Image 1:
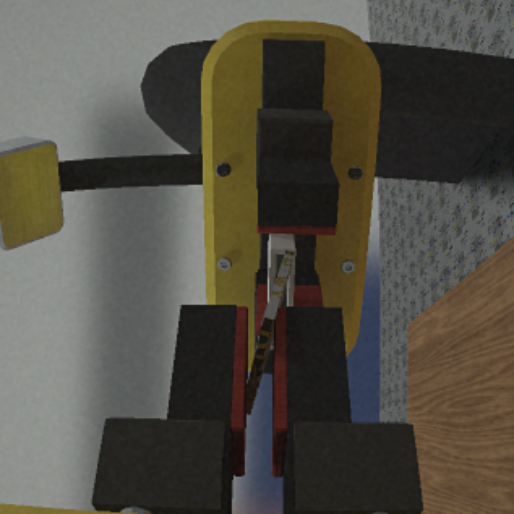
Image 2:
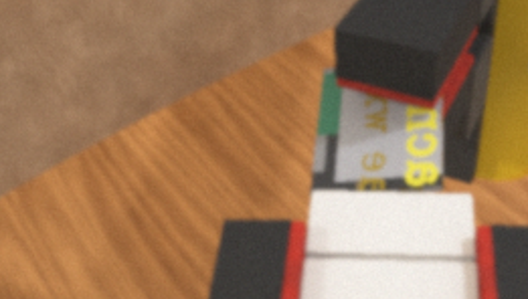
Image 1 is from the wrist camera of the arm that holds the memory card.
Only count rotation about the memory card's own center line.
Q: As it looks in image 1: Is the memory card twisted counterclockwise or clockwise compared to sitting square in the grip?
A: Clockwise
